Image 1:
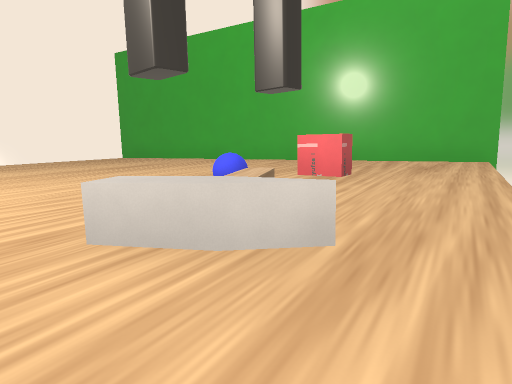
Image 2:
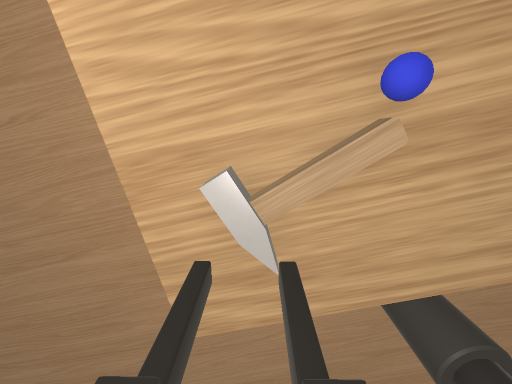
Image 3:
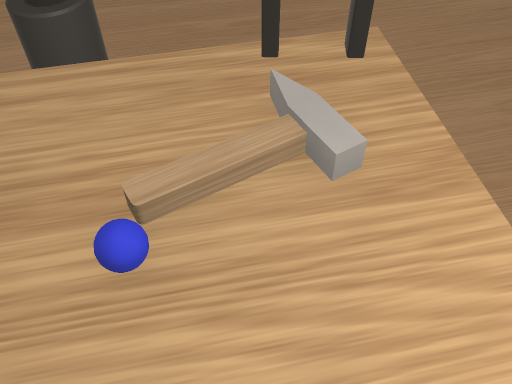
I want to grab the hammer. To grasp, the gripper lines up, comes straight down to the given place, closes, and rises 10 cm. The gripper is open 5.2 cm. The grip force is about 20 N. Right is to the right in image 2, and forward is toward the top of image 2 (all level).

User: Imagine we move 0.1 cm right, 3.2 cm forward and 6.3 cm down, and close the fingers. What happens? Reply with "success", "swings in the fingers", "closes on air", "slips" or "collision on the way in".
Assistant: collision on the way in
